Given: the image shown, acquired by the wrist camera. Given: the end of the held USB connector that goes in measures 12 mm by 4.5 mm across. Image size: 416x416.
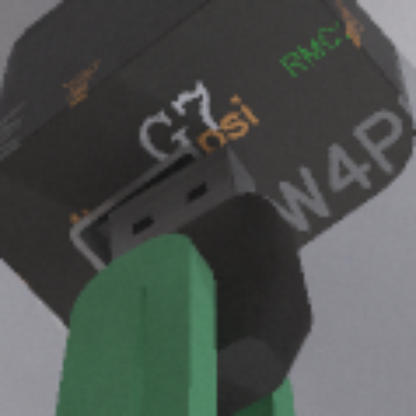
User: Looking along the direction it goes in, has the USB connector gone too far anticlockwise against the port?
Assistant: No
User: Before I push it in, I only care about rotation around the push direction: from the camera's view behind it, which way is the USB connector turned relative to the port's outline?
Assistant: Clockwise
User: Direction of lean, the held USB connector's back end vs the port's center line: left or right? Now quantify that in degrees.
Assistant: right, 4°
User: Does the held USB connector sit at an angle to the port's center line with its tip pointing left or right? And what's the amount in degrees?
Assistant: left, 4°
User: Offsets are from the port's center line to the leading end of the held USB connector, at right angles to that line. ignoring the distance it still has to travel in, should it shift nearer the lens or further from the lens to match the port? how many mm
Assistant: further from the lens, 2.3 mm
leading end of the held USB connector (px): [180, 195]
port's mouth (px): [150, 213]
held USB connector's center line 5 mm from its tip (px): [184, 224]
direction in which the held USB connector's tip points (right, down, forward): [-0.07, -0.46, 0.88]
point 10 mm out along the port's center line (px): [147, 267]
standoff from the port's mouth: 1.1 mm
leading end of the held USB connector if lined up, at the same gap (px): [150, 218]
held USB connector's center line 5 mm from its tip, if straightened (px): [180, 221]
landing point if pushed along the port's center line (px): [180, 190]
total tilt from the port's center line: 5°
